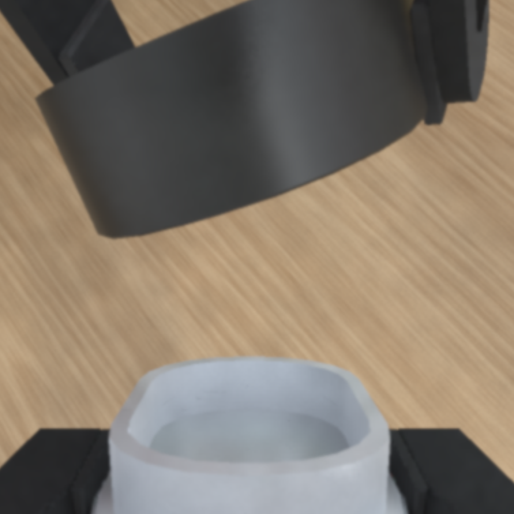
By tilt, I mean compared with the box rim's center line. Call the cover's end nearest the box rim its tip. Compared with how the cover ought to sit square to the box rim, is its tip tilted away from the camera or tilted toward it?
Away from the camera

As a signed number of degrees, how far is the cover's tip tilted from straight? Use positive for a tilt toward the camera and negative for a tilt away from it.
-12°

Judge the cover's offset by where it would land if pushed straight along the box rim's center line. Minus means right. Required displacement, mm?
3.6 mm

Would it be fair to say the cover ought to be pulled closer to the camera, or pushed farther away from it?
pulled

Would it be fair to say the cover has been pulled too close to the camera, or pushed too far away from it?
pushed

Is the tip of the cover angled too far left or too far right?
Too far right

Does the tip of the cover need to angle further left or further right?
Further left
